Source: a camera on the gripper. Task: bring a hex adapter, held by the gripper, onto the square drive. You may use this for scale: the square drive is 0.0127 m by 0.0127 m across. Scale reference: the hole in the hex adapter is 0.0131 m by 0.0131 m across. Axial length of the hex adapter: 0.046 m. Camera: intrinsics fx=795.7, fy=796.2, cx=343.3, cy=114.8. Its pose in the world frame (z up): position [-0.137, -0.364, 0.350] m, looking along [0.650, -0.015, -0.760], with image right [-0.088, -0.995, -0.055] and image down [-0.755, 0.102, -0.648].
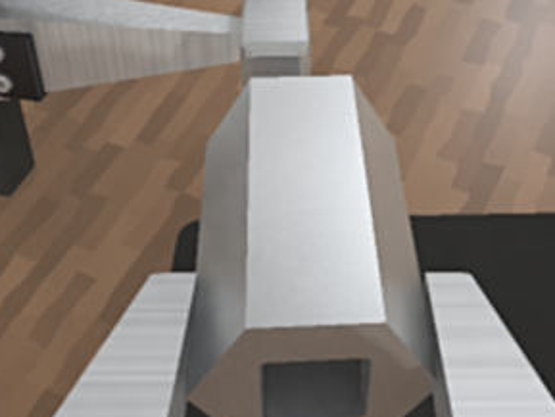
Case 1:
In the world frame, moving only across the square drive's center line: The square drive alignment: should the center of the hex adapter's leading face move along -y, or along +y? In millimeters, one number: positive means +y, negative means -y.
4.0
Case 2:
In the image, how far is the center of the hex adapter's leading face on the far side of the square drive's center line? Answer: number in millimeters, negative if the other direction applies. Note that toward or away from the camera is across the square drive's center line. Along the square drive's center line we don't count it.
0.7
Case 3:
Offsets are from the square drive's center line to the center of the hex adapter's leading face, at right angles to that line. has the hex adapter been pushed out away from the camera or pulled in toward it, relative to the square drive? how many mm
pushed out away from the camera, 0.7 mm
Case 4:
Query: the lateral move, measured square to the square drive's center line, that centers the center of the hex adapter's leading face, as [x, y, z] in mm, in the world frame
[0.3, 4.0, 1.1]
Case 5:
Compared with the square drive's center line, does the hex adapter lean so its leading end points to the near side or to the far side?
Near side
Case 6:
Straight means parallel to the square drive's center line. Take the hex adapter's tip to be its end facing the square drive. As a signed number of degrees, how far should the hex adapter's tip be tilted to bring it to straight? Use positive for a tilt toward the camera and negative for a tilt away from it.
-5.3°
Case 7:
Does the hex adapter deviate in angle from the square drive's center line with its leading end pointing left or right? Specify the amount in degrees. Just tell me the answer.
0.5 deg left
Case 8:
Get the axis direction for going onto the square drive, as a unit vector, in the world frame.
[0.97, 0.00, -0.25]
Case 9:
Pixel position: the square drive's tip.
(275, 76)
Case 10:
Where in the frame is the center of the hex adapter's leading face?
(301, 140)
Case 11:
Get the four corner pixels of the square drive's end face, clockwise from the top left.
(245, 52), (304, 51), (304, 100), (247, 101)
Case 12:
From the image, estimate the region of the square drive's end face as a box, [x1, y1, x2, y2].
[245, 51, 304, 101]
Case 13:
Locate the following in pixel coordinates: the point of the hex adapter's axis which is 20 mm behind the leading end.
(306, 232)
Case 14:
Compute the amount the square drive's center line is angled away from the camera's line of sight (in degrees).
31.7
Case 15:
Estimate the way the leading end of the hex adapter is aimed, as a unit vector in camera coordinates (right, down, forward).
[-0.08, -0.64, 0.77]
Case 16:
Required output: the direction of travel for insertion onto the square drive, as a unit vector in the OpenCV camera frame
[-0.07, -0.57, 0.82]
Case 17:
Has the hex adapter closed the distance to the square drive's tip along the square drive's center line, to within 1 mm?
No
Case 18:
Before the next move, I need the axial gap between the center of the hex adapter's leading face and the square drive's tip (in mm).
18.9
